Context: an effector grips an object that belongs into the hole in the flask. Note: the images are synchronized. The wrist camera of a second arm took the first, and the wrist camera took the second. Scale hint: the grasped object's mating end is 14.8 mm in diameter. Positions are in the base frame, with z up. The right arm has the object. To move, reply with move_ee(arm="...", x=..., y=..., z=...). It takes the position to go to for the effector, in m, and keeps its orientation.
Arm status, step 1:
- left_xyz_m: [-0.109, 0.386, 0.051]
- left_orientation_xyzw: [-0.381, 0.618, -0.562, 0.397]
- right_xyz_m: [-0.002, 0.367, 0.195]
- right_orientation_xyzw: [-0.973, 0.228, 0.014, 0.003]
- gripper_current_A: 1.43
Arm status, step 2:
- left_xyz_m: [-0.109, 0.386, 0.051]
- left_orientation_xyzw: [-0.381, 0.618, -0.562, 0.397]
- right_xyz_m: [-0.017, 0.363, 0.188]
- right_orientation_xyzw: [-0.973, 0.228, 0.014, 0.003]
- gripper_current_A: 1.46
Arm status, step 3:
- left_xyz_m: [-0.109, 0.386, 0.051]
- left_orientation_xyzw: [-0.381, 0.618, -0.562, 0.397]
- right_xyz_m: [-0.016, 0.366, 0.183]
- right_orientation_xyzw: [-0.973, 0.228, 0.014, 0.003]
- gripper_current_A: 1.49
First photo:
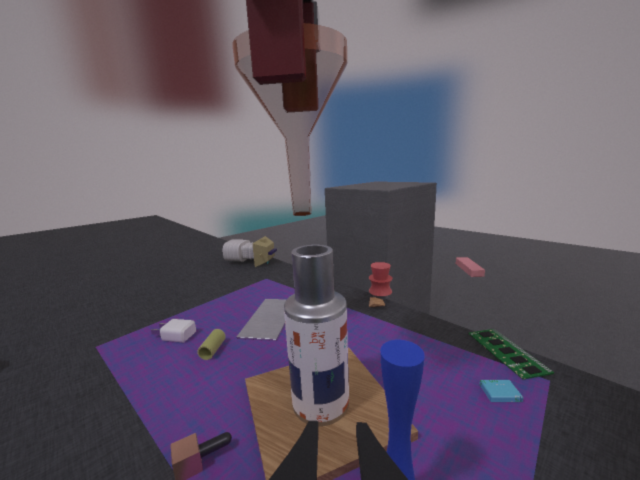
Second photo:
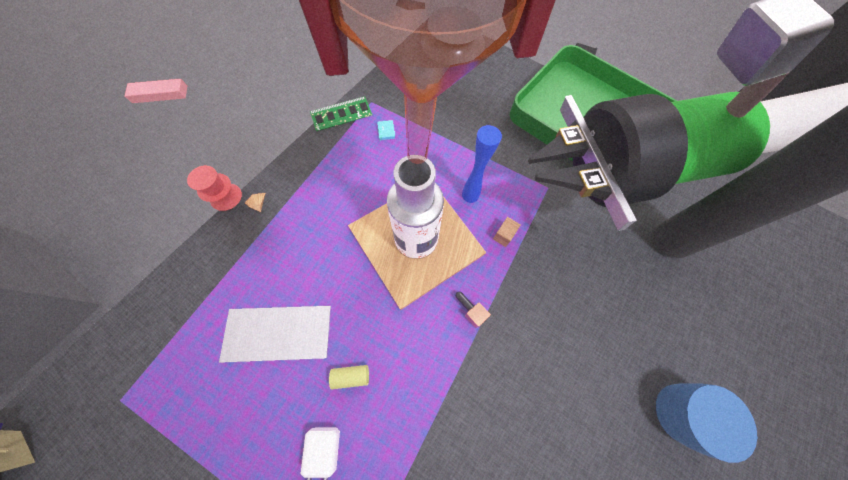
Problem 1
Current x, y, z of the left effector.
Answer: [-0.109, 0.386, 0.051]
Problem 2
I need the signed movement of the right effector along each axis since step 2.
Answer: [0.001, 0.003, -0.005]
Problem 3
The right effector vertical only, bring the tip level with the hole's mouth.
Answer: move_ee(arm="right", x=-0.016, y=0.366, z=0.158)
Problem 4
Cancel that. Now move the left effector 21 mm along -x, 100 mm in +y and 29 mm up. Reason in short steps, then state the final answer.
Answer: Now at [-0.109, 0.386, 0.051]
Move by [-0.021, 0.100, 0.029]
x: -0.109 - 0.021 = -0.130
y: 0.386 + 0.100 = 0.486
z: 0.051 + 0.029 = 0.080
Final answer: move_ee(arm="left", x=-0.130, y=0.486, z=0.080)
